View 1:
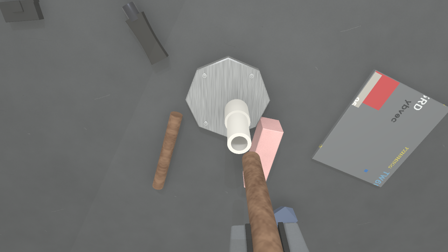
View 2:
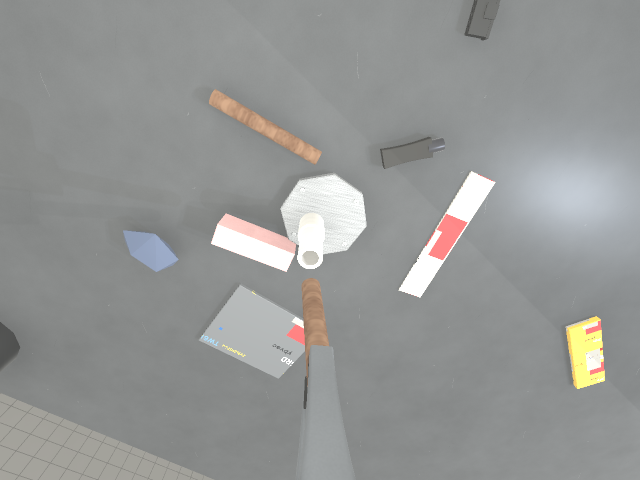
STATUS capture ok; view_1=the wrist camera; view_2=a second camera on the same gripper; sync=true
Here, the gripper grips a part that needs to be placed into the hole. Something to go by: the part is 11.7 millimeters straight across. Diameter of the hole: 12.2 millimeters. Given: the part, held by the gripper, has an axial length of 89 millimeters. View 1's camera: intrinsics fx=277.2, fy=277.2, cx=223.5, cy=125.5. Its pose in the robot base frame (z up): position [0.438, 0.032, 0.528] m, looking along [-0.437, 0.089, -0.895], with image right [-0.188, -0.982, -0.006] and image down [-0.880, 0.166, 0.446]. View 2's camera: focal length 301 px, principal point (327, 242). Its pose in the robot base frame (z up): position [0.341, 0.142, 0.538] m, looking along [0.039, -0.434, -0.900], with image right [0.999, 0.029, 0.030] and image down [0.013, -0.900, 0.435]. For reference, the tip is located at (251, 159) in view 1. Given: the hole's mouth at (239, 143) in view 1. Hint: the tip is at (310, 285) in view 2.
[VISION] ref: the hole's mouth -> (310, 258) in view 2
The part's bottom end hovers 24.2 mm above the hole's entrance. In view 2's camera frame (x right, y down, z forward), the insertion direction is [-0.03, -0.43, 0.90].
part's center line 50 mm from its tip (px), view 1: (260, 209)
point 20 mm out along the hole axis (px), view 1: (240, 158)
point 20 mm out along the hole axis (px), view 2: (309, 273)
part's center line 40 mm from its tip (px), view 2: (315, 330)
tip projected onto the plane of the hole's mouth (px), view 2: (311, 266)
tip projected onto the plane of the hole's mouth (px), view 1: (248, 140)
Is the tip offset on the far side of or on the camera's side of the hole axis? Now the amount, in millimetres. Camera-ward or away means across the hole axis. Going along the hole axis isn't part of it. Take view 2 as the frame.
far side, 7 mm
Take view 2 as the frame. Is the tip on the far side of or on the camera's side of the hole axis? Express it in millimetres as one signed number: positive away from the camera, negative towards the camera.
7
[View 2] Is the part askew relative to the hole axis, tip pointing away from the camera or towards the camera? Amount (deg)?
towards, 1.0°
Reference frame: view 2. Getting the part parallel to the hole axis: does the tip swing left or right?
right
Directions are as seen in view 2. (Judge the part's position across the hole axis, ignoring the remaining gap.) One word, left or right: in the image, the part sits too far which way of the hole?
right
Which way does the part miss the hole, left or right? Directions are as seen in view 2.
right
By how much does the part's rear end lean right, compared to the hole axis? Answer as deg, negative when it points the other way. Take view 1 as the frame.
0.8
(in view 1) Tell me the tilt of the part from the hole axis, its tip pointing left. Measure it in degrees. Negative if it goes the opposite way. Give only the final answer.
0.8
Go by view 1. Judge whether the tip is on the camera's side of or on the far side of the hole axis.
camera's side
